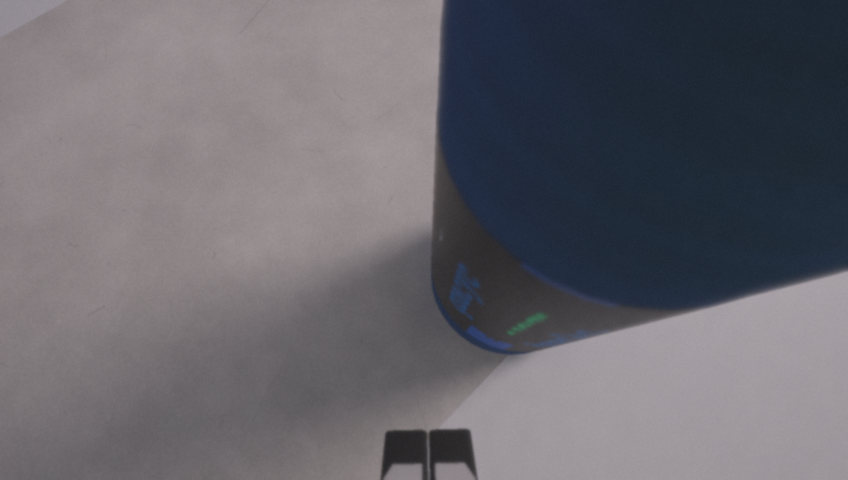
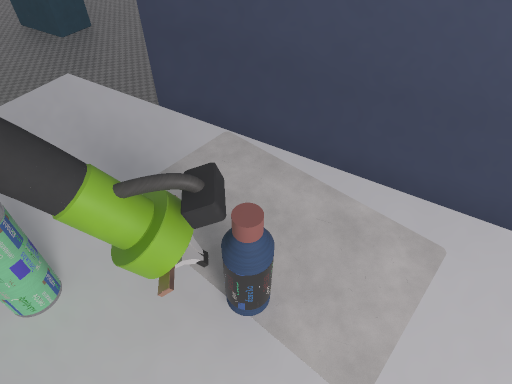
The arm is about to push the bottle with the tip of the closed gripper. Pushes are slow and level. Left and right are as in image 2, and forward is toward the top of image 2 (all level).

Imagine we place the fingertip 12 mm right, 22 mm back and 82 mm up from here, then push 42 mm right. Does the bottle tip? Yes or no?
Yes
